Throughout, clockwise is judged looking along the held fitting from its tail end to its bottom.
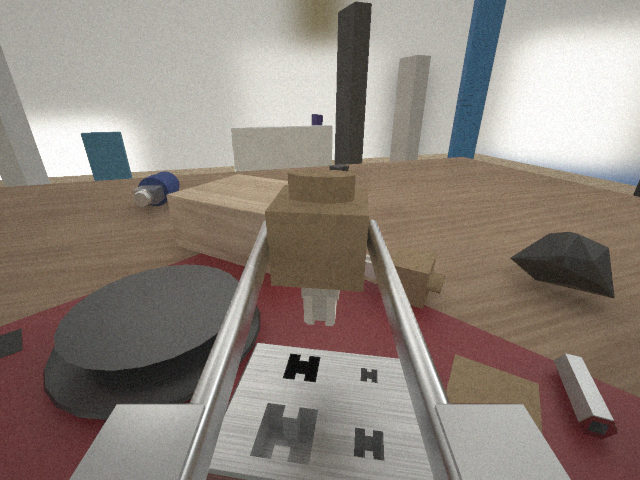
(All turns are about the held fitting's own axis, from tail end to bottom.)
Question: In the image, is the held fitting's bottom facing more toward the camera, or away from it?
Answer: Away
